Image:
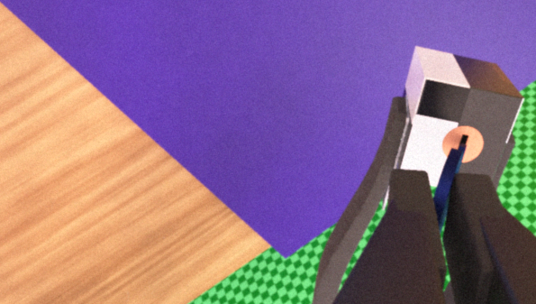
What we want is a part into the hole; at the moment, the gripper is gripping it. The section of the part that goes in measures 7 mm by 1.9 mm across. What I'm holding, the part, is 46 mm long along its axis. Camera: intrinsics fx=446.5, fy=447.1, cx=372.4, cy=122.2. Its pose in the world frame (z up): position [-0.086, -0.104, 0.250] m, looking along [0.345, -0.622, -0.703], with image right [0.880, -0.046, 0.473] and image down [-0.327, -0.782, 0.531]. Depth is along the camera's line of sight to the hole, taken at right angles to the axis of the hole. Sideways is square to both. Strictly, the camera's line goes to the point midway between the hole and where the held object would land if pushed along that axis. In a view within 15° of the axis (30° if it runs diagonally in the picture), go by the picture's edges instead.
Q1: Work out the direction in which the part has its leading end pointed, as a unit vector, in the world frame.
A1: [0.71, -0.29, -0.64]
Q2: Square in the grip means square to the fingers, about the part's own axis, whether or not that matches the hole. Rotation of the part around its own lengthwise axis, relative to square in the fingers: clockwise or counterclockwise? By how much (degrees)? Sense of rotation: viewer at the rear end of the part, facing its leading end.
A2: Clockwise, 5°
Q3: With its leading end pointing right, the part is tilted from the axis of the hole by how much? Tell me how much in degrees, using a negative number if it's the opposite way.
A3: +16
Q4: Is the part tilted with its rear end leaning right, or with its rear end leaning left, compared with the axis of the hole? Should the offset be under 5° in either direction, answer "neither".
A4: Left
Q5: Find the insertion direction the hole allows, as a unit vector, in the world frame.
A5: [0.46, -0.23, -0.86]
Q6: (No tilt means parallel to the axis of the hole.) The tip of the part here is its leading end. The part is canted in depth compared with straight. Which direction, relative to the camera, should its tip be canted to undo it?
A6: Toward the camera
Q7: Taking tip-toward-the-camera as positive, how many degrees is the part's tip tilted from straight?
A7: -11 degrees
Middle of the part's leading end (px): (463, 147)
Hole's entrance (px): (462, 144)
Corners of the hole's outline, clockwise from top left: (462, 134), (469, 135), (462, 155), (455, 153)
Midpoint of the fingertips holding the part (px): (435, 207)
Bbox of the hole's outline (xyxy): [455, 134, 469, 155]
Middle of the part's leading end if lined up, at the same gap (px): (463, 147)
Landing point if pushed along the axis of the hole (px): (462, 144)
